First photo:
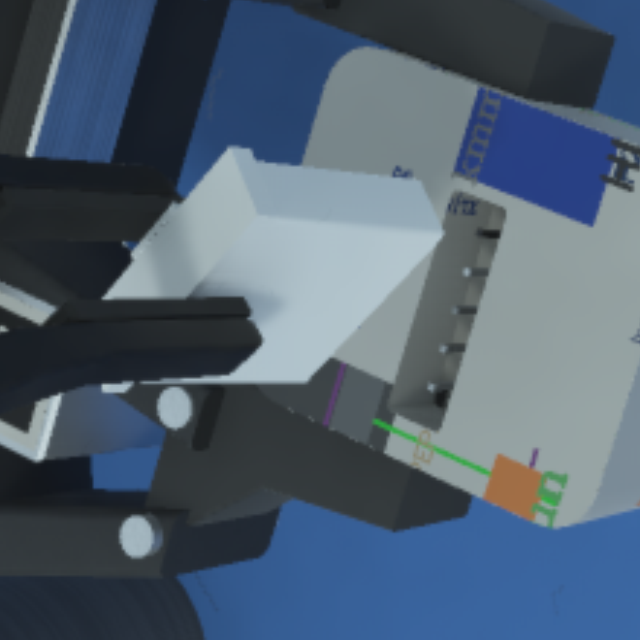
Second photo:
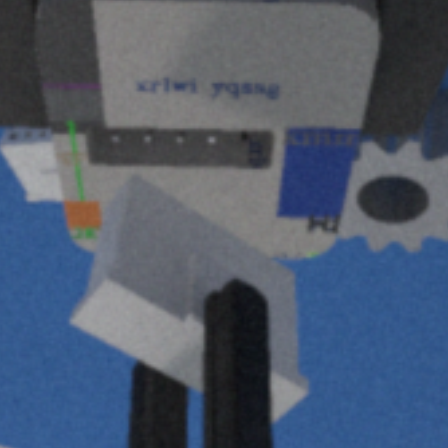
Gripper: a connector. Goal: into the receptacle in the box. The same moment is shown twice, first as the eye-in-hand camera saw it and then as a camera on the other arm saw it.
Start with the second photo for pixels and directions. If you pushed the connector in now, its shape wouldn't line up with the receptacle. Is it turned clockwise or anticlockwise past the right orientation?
It's turned clockwise past it.
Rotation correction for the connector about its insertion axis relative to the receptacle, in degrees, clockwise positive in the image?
-34
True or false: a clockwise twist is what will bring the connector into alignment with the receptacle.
False
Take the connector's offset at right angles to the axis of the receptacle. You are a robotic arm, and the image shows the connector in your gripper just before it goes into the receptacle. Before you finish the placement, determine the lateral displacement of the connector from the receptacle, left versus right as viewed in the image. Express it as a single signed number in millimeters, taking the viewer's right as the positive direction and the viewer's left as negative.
+3.1 mm
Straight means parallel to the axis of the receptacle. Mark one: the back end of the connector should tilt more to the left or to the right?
right
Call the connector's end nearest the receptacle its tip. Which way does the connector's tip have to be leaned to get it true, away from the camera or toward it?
Toward
